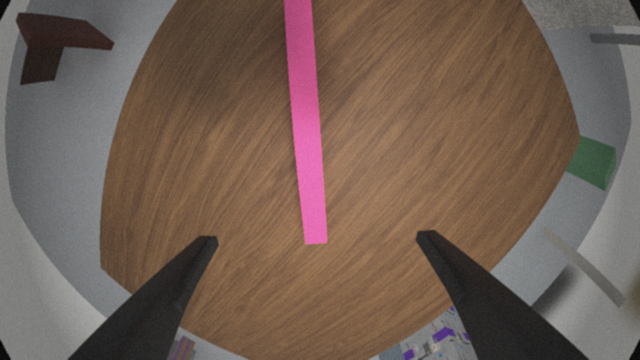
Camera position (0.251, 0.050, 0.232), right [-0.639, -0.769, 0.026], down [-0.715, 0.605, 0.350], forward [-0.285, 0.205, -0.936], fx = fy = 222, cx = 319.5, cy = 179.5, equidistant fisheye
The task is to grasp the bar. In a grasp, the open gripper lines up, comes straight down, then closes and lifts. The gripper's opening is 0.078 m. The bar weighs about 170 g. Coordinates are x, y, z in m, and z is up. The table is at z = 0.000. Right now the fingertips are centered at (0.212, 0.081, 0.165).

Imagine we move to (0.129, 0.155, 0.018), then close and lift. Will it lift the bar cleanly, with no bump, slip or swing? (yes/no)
no

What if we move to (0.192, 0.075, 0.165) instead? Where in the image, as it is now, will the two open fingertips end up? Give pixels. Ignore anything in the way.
(264, 266) and (443, 254)

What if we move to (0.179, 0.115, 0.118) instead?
(251, 257) and (367, 255)
